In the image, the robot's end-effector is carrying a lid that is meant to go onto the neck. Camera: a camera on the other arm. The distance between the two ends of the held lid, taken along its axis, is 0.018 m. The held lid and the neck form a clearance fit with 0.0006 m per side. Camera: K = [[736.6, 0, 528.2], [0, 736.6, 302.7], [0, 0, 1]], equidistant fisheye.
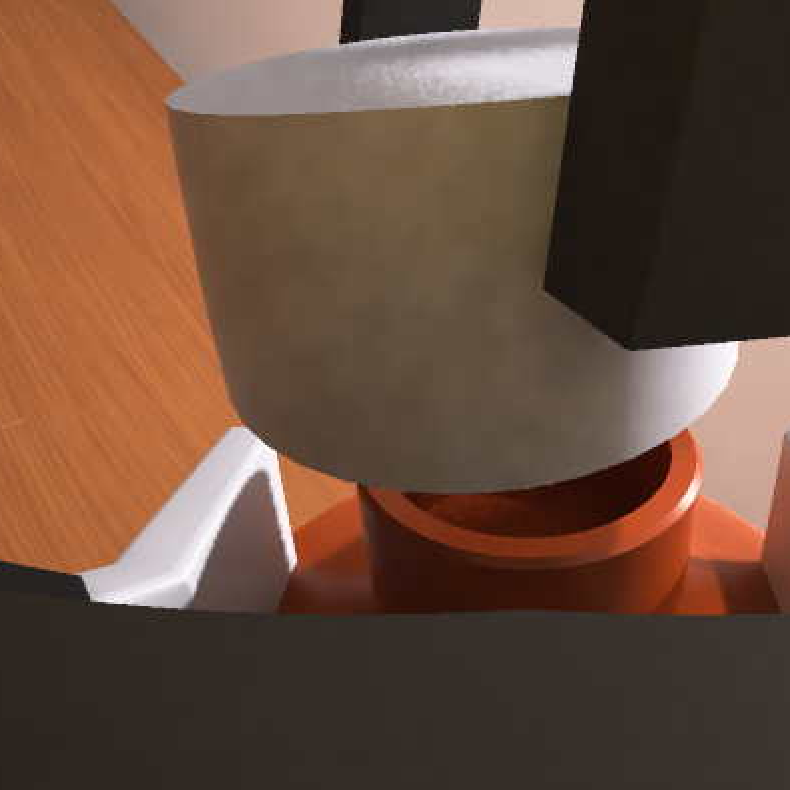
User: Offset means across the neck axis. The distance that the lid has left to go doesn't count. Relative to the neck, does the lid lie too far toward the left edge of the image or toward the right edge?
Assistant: It lies too far toward the left edge.

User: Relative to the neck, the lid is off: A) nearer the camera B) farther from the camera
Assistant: A

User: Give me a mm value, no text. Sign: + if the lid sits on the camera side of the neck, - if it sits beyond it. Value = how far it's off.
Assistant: 5.1

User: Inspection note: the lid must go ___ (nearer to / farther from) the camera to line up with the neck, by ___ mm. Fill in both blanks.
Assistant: Farther from, 5.1 mm

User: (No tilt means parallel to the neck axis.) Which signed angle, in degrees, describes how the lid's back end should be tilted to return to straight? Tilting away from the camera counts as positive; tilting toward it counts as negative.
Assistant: +3°

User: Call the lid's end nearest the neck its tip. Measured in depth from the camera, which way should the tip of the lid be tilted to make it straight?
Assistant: Toward the camera

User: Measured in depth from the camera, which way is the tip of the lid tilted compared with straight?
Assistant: Away from the camera

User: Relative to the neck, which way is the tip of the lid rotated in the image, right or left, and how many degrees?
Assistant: Right, 2 degrees
